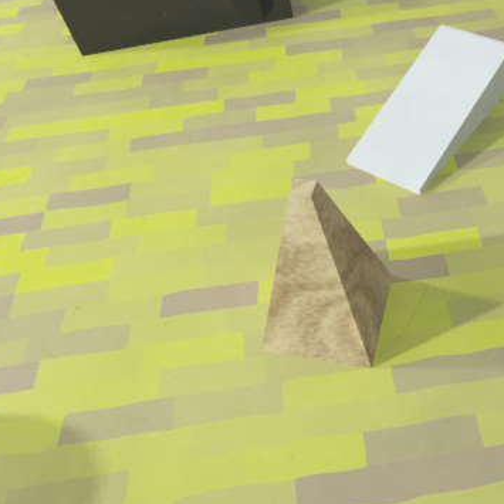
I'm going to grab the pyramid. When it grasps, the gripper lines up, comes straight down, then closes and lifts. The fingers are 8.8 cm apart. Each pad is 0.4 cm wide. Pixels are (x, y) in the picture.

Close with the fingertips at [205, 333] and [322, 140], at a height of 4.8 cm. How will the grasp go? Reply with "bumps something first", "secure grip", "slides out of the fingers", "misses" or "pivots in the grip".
misses
